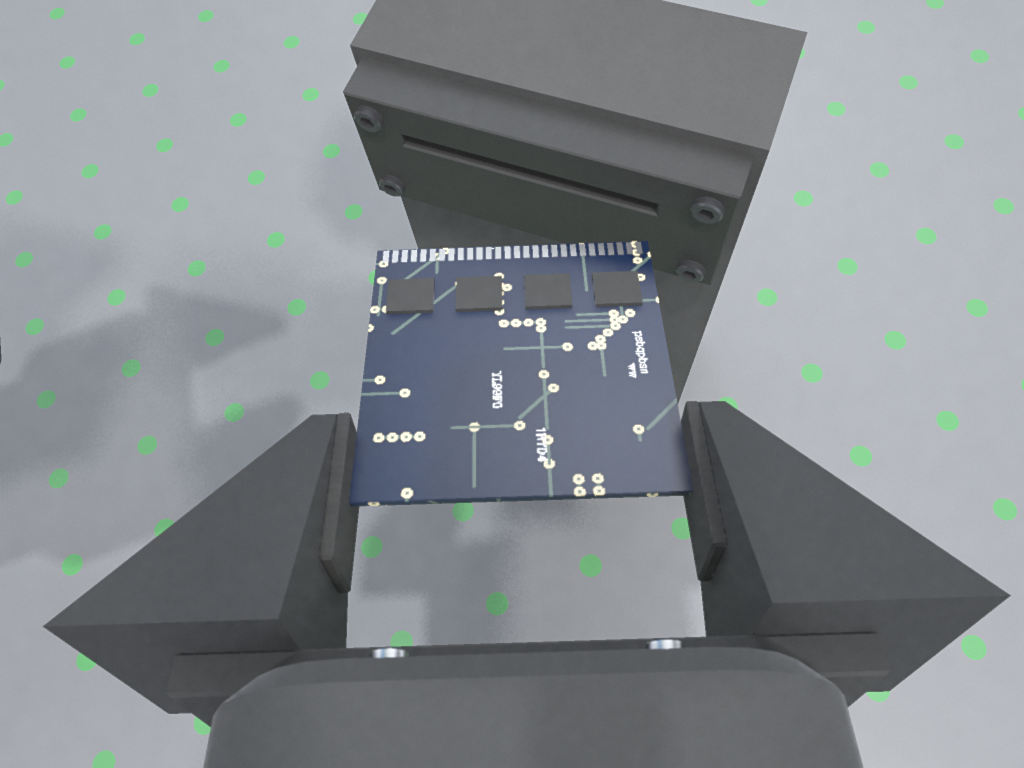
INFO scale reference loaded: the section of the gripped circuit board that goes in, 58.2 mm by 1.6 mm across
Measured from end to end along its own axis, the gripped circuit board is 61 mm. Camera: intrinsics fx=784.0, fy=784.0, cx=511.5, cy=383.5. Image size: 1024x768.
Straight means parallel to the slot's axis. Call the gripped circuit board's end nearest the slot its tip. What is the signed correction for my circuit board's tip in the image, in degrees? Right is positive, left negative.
17°
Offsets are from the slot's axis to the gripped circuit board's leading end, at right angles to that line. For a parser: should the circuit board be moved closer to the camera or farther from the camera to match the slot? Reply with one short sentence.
It should be moved closer to the camera.
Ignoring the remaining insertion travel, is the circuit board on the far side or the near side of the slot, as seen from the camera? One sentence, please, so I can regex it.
It is on the far side.
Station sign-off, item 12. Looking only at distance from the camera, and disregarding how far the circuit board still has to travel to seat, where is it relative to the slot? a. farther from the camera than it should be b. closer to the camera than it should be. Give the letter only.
a
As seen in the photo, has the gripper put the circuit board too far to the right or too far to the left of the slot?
It has put it too far to the right.
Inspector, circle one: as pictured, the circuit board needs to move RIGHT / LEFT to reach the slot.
Left
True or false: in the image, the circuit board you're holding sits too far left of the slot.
False
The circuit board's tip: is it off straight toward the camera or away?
Away, by 22°.
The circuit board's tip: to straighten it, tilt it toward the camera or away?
Toward, by 22°.
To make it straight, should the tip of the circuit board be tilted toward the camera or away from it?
The tip should be tilted 22° toward the camera.
